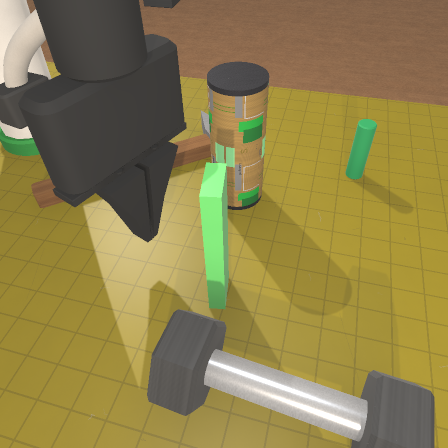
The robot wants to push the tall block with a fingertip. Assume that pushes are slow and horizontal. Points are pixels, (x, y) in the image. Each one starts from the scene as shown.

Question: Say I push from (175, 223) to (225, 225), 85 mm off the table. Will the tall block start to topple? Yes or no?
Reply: Yes

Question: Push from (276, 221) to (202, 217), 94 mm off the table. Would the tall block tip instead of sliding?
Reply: Yes
